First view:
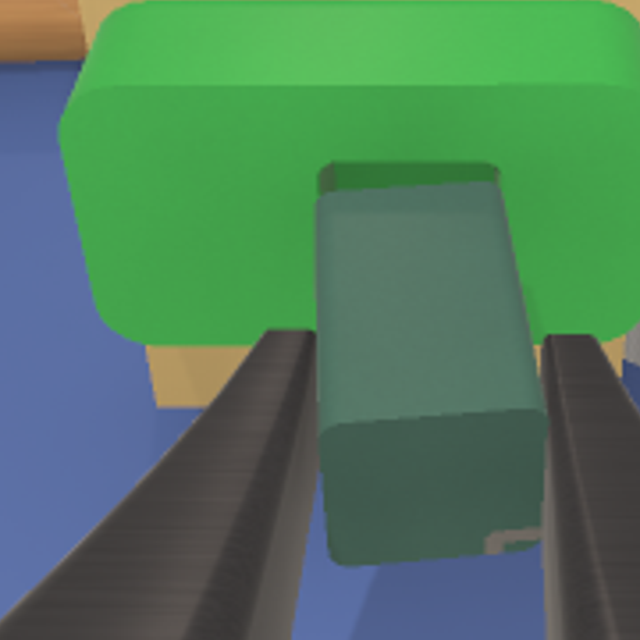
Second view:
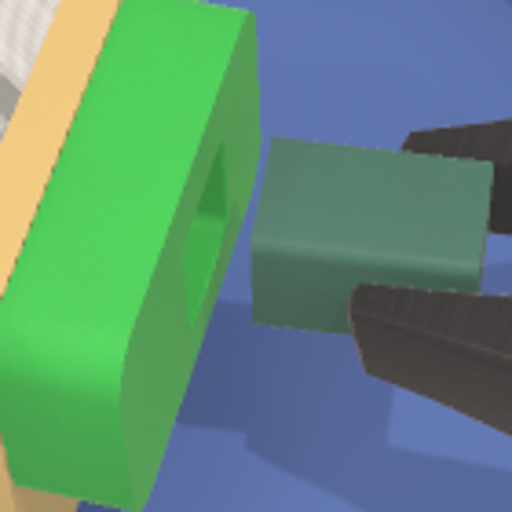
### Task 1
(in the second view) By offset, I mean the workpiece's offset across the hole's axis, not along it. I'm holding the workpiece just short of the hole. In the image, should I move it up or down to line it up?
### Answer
down
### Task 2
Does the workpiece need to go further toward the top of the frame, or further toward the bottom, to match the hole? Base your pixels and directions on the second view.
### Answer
Further toward the bottom
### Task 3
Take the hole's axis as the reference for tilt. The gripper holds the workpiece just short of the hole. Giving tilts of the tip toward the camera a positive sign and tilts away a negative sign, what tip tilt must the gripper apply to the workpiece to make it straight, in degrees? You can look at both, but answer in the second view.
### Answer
-3.3°
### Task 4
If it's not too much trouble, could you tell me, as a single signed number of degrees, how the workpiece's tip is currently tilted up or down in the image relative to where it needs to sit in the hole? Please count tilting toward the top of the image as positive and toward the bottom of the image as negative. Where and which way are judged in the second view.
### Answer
-4.6°
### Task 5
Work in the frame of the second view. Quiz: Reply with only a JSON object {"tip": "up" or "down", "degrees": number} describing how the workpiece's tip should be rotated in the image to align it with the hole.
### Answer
{"tip": "up", "degrees": 4.6}
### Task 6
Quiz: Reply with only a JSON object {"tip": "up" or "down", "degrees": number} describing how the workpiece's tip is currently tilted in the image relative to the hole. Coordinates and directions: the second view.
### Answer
{"tip": "down", "degrees": 4.6}
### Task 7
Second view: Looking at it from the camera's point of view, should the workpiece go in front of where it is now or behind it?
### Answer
behind
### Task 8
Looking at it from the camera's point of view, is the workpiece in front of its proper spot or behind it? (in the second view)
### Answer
front
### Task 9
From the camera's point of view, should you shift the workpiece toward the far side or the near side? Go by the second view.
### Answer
The far side
